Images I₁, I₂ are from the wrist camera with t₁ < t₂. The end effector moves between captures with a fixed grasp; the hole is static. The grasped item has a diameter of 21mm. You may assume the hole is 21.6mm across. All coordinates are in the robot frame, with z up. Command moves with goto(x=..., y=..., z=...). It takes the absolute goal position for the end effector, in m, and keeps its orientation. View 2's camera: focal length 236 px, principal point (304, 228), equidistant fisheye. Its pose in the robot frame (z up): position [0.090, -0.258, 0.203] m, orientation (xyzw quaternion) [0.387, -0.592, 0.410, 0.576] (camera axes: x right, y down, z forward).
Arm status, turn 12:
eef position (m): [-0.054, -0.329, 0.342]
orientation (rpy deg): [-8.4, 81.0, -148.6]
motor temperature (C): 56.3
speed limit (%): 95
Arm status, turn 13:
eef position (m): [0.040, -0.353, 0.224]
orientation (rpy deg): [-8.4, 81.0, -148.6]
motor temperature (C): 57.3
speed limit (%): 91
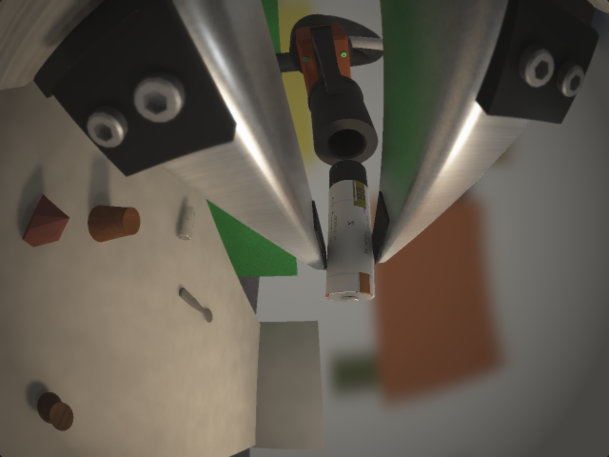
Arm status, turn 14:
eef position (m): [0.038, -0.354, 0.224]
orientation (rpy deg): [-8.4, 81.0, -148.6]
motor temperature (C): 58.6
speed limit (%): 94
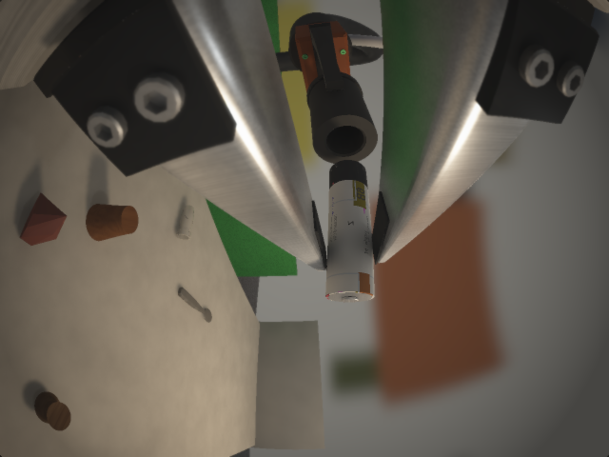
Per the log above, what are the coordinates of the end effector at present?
[0.038, -0.354, 0.224]

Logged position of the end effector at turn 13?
[0.040, -0.353, 0.224]
